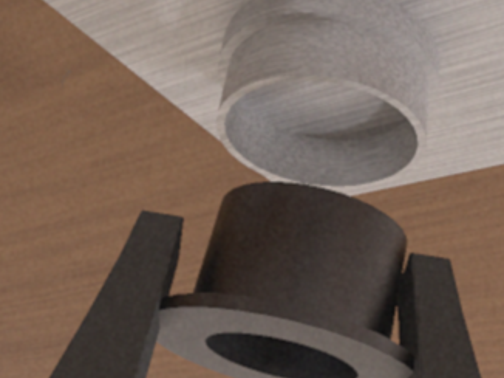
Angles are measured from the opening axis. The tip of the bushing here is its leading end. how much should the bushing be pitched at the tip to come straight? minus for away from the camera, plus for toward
-3°

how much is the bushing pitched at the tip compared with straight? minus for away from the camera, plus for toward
+3°

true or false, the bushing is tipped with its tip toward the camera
true

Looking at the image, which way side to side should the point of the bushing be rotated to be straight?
Left

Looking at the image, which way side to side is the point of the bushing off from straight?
Right

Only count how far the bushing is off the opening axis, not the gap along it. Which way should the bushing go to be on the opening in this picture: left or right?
left

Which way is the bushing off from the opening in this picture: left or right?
right

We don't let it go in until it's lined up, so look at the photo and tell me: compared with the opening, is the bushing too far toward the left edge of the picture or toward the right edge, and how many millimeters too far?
Toward the right edge, 0.7 mm

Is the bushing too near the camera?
Yes

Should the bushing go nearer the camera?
No

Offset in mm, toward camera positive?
6.2 mm
